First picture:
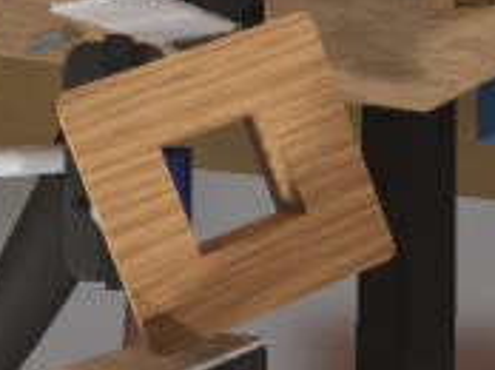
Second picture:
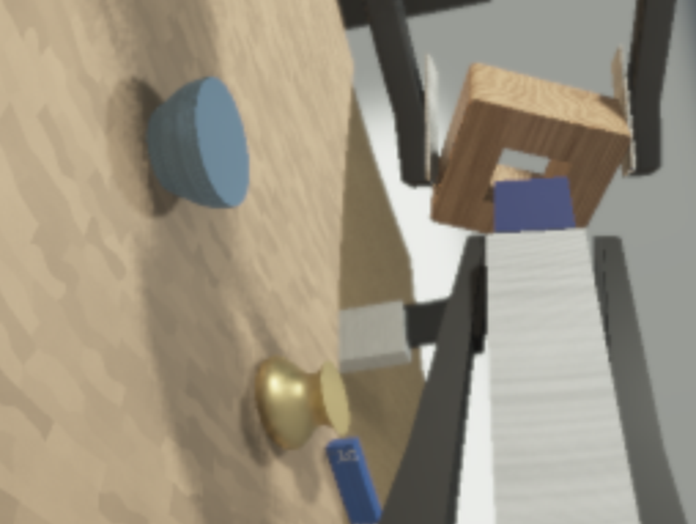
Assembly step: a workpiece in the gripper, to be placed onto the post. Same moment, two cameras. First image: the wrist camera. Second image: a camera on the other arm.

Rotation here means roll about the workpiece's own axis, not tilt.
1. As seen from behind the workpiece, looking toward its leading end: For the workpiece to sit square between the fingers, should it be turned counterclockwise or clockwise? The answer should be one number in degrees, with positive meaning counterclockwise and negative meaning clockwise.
-20.5

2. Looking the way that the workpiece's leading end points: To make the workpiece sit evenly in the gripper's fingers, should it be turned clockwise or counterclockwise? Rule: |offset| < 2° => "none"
clockwise

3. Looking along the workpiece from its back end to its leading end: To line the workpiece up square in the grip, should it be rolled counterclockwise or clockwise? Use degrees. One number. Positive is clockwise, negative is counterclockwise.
20.5
